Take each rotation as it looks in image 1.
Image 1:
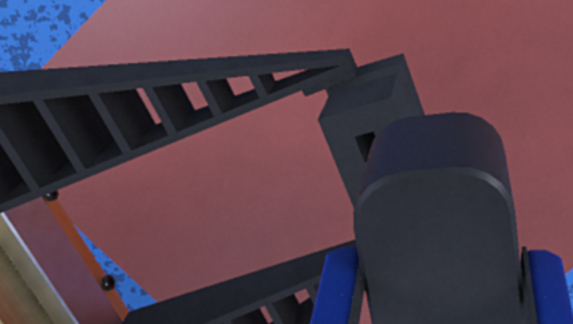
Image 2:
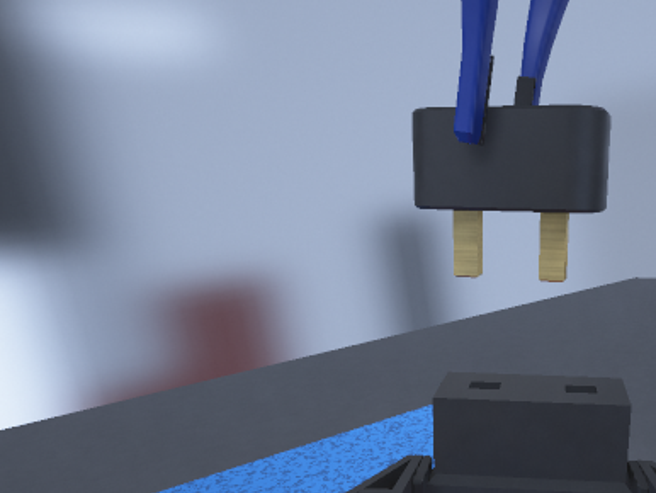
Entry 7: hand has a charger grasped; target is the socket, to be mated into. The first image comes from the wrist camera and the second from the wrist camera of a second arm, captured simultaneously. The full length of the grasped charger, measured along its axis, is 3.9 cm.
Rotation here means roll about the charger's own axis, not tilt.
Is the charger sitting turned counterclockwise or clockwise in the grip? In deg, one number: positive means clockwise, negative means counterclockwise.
-8
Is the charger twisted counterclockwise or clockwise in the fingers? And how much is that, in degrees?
Counterclockwise, 8°
